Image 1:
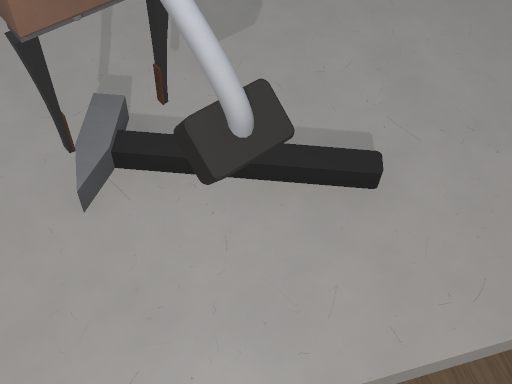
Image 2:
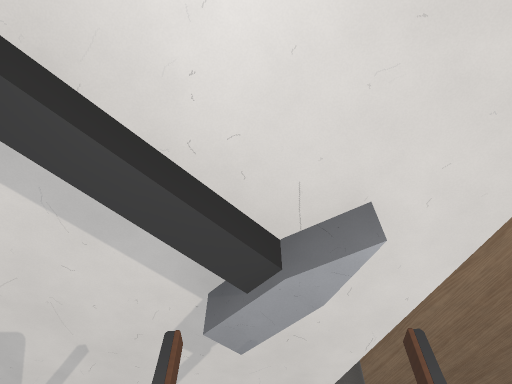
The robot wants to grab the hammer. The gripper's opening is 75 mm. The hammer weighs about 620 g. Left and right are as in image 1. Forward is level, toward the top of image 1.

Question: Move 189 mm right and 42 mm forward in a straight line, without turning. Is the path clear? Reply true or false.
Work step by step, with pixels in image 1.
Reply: Path of the gripper's tip: [118, 124] to [364, 94]
Height above the table: 75 mm to 75 mm
Nothing is in the way.
Answer: true
